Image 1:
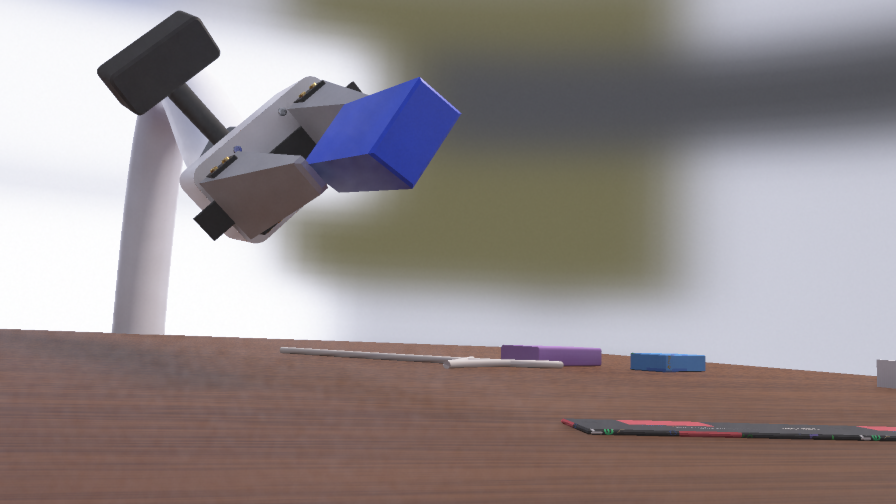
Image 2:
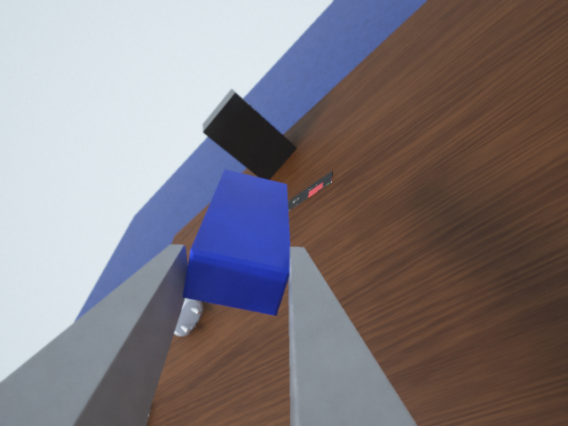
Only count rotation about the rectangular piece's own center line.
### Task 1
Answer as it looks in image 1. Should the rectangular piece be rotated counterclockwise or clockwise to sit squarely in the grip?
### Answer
clockwise
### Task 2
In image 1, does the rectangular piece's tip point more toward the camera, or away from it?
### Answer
toward
